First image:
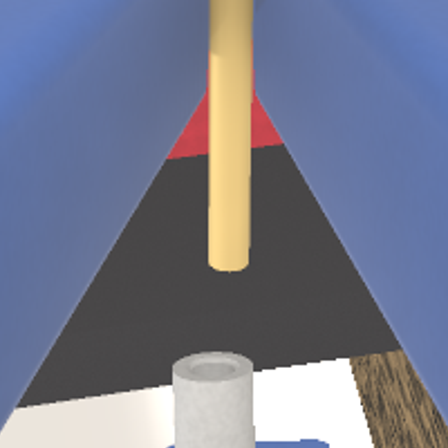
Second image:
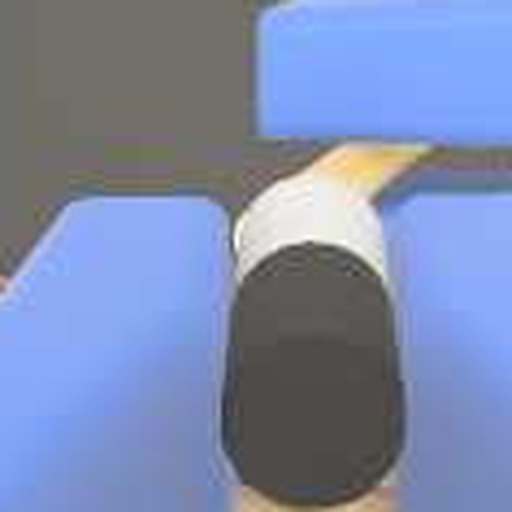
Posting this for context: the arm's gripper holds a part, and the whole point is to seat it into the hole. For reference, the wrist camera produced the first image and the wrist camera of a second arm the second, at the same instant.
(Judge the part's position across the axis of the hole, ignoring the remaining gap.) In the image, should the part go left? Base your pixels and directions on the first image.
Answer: Yes

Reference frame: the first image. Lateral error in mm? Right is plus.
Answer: 2.2 mm

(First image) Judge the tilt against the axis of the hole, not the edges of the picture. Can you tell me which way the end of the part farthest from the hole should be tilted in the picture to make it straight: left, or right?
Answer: Left

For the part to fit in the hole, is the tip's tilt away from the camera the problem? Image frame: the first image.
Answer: Yes

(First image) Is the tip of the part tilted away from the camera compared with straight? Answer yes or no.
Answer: yes

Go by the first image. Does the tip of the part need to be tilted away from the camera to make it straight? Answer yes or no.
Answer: no

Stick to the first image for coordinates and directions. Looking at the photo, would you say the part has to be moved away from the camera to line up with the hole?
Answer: No

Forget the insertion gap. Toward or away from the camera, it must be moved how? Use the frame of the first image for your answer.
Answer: Toward the camera

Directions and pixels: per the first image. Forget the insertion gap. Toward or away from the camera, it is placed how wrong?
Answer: Too far away from the camera
